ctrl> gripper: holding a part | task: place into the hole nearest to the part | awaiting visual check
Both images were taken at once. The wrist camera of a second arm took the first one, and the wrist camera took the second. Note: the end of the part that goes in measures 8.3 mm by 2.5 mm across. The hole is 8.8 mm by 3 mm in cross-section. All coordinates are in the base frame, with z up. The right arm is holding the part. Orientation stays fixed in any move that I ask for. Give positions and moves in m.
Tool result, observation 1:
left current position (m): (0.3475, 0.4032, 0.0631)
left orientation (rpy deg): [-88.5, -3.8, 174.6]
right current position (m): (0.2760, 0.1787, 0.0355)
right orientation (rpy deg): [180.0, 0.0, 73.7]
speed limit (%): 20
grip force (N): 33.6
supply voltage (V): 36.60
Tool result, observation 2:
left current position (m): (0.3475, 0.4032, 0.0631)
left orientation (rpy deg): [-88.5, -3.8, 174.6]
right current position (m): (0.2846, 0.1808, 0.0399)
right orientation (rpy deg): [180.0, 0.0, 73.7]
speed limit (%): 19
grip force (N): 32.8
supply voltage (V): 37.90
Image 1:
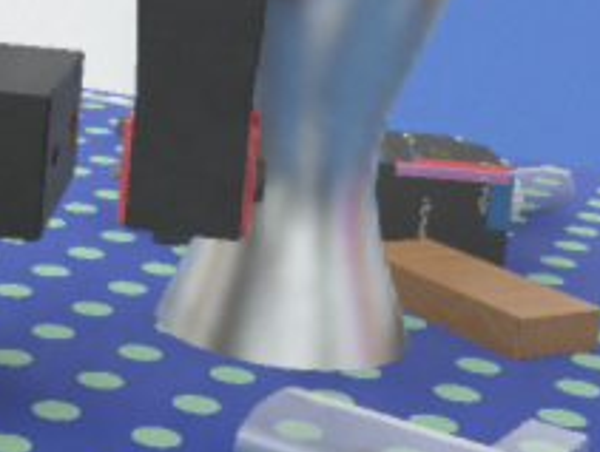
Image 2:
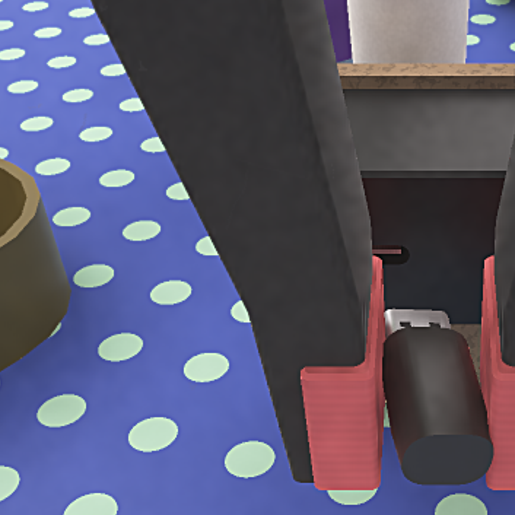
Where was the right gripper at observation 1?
(0.2760, 0.1787, 0.0355)
